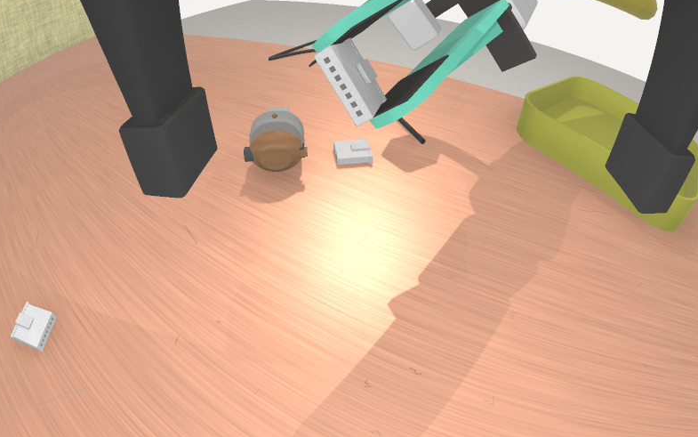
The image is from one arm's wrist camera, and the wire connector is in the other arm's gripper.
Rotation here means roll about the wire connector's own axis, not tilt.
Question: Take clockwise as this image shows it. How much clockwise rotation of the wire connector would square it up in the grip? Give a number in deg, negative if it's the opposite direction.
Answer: -6
